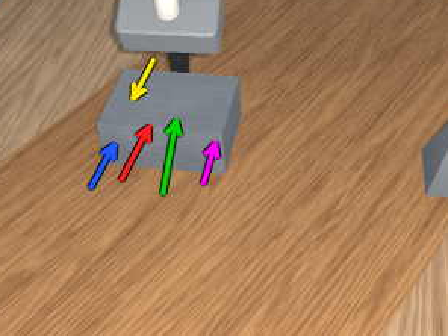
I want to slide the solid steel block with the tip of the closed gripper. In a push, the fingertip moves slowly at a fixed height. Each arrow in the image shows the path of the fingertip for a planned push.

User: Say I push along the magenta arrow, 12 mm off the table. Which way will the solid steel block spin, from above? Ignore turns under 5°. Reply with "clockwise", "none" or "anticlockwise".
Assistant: anticlockwise
